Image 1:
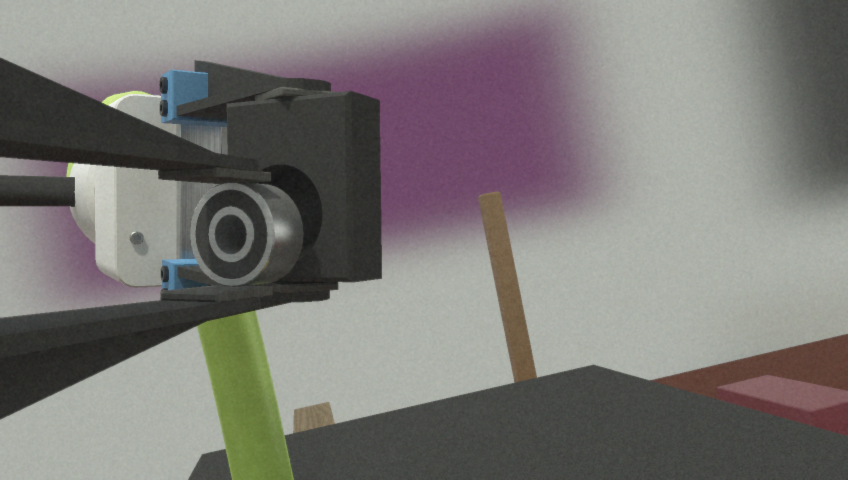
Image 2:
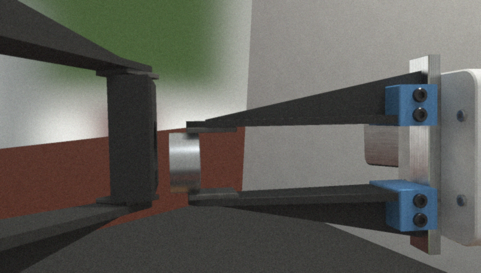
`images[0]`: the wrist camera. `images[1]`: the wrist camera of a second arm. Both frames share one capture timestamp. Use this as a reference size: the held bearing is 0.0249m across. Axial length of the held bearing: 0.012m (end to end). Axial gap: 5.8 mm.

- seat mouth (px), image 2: [155, 151]
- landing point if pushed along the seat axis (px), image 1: [275, 233]
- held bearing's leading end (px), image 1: [261, 233]
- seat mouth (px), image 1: [279, 214]
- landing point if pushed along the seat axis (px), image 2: [155, 163]
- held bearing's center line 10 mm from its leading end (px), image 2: [194, 162]
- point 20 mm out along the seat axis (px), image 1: [228, 213]
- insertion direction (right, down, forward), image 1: [0.42, -0.02, 0.91]
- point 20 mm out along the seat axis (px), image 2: [203, 150]
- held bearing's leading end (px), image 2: [170, 163]
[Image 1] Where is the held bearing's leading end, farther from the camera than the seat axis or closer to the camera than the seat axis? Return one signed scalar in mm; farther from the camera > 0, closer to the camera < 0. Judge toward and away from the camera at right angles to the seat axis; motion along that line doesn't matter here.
1.3
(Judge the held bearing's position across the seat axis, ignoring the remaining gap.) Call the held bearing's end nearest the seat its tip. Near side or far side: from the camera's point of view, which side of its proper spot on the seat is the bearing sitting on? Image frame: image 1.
Far side
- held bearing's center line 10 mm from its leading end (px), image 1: [235, 234]
